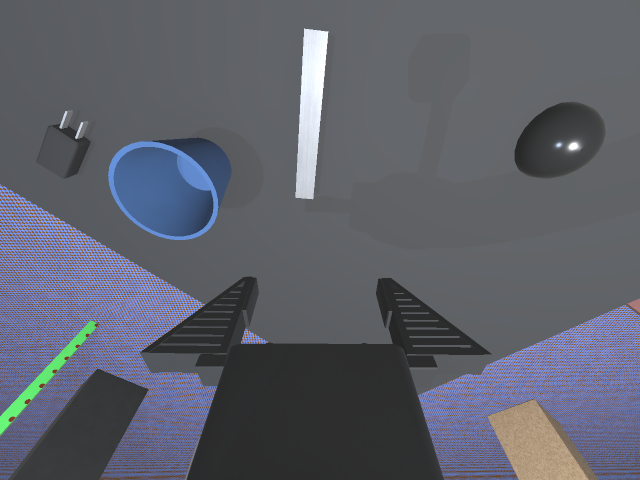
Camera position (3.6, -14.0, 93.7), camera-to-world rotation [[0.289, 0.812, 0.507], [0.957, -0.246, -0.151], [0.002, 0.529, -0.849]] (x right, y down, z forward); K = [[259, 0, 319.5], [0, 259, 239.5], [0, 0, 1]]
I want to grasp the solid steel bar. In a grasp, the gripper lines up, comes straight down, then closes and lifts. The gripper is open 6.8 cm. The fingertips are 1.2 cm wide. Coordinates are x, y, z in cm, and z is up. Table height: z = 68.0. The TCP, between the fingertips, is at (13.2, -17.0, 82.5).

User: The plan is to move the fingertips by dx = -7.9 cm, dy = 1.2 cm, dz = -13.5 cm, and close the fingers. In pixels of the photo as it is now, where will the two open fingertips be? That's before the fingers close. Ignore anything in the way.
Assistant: (265, 106) and (344, 108)

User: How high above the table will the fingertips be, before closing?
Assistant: 1.0 cm

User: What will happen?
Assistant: It's held firmly, and lifts cleanly.
